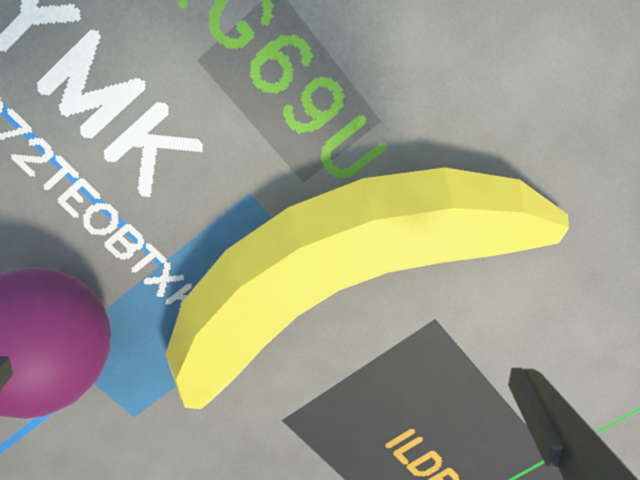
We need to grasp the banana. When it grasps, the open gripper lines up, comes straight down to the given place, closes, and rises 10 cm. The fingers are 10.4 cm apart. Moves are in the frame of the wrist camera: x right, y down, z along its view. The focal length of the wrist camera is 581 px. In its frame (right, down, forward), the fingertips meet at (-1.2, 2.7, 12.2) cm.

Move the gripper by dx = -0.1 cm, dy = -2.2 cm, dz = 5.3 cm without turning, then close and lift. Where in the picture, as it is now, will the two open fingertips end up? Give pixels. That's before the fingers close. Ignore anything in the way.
(101, 252) and (446, 261)

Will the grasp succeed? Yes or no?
No

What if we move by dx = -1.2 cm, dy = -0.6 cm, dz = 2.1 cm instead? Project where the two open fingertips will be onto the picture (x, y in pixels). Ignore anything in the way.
(7, 322) and (431, 332)

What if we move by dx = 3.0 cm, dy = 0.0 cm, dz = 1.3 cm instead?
(171, 352) and (619, 362)

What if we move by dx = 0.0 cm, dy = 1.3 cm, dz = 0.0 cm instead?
(12, 428) and (508, 438)
